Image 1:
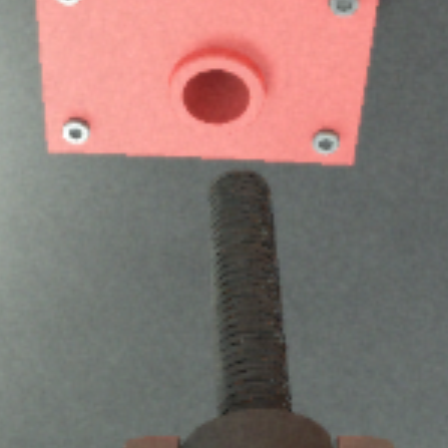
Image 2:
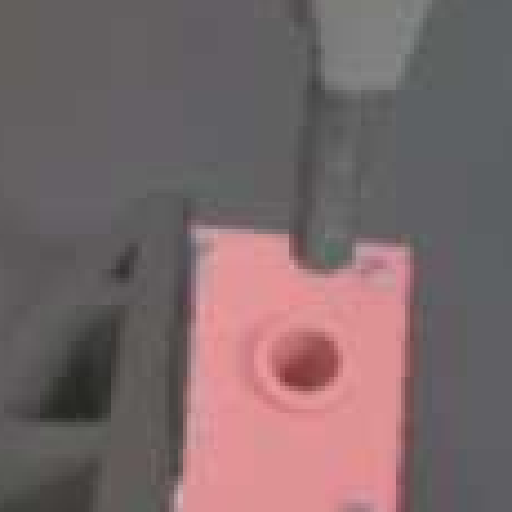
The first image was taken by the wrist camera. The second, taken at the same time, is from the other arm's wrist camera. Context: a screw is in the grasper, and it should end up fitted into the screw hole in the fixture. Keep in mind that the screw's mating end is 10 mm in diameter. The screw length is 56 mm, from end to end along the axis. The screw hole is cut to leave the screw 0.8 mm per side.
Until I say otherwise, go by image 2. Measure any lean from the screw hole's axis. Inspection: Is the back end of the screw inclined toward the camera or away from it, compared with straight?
The back end is inclined 4° away from the camera.
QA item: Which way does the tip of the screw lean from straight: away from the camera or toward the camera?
The tip leans 4° toward the camera.
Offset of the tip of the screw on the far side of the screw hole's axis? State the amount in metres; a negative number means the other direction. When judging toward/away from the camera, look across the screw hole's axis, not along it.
0.0042
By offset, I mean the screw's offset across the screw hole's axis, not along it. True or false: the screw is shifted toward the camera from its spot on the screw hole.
False
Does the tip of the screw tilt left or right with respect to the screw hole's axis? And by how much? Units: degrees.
Left, 2 deg
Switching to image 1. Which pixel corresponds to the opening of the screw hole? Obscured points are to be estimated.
x=216, y=97
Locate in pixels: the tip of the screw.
x=238, y=191
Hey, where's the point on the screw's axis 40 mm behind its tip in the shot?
x=253, y=401
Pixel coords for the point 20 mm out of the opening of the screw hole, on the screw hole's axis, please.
x=212, y=171
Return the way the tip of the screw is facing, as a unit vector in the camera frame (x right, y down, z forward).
[-0.06, -0.76, 0.65]
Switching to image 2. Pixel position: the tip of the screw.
x=321, y=250
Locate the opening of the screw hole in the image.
x=304, y=359
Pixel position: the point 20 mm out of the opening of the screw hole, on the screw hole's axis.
x=312, y=288
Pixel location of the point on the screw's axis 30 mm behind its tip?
x=344, y=102
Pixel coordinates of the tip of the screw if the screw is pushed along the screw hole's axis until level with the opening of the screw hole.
x=311, y=337
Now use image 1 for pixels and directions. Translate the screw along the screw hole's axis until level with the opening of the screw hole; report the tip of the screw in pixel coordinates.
x=240, y=102
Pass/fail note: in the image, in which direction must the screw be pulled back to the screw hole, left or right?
Left
